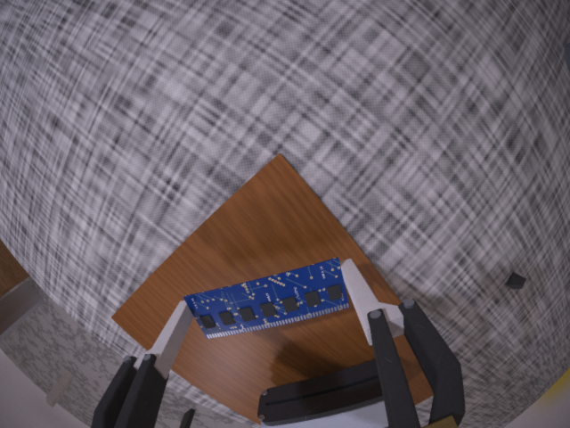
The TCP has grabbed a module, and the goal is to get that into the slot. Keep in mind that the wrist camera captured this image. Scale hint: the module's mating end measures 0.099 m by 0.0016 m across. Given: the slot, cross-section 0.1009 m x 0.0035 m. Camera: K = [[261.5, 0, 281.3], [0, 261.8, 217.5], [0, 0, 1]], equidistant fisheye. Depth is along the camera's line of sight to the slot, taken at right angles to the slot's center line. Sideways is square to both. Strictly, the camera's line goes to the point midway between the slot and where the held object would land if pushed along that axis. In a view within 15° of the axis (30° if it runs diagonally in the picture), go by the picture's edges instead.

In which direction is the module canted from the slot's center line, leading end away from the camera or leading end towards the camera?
Away

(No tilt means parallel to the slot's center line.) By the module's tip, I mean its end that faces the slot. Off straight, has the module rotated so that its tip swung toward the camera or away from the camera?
Away from the camera

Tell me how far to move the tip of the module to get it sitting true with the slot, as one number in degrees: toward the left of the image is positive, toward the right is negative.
-7°

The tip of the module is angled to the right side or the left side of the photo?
It is angled to the left side.

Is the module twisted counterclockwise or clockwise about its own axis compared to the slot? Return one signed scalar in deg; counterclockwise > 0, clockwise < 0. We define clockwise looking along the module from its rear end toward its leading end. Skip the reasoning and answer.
3

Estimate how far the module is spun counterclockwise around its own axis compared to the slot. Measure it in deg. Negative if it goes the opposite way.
3

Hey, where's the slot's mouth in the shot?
(319, 393)

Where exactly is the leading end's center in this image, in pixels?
(274, 326)

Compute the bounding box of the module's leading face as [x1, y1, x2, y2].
[210, 307, 345, 338]

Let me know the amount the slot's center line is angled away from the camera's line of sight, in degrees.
37°

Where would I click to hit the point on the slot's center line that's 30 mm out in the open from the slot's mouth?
(307, 374)

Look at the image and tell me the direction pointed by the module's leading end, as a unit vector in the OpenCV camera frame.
[0.29, 0.91, 0.28]

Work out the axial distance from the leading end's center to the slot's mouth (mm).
88.5 mm

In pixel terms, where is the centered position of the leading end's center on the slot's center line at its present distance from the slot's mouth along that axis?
(275, 325)

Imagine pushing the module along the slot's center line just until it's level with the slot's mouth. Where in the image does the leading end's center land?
(319, 394)

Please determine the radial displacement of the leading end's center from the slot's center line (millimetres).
0.8 mm
